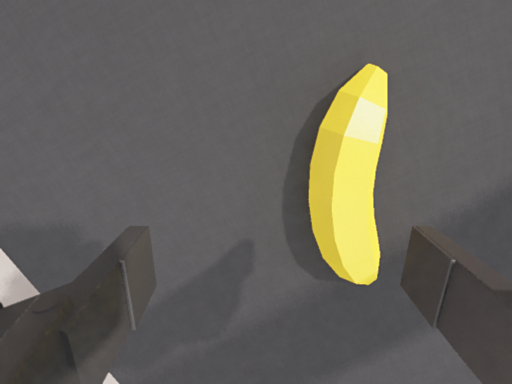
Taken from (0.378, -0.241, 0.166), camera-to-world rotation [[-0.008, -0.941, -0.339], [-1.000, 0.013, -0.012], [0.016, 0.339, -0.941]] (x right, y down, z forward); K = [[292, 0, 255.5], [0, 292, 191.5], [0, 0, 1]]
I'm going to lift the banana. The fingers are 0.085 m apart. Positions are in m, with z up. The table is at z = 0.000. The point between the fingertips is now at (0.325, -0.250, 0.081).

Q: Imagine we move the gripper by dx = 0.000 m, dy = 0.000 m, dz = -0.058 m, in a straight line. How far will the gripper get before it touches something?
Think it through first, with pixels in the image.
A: Path of the gripper's tip: (280, 256) to (269, 196)
Height above the table: 0.081 m to 0.023 m
After 0.050 m, a finger hits the banana at (357, 206).
Answer: About 0.050 m

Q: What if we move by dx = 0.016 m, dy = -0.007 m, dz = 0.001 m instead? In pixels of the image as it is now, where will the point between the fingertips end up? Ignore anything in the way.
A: (304, 212)

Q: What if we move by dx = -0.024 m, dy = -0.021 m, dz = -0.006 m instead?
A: (332, 300)

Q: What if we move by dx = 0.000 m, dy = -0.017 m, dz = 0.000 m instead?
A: (329, 255)
